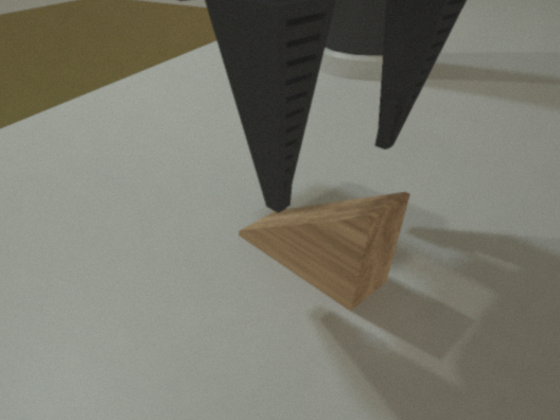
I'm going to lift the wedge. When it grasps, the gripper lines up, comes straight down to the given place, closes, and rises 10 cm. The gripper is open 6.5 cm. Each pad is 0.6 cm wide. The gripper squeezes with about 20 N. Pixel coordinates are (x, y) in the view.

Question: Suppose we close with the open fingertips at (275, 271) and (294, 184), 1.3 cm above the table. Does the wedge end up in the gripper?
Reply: No
